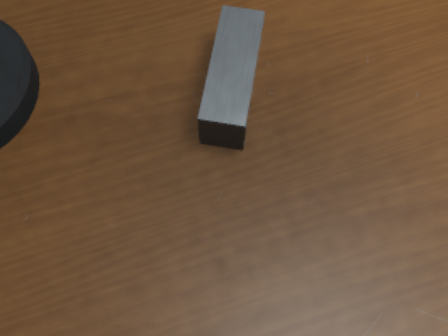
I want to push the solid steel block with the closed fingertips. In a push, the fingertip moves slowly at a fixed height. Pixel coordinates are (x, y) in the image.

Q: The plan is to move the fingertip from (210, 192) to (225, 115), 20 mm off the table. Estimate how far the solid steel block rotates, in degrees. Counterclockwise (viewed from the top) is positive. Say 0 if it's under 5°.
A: 0
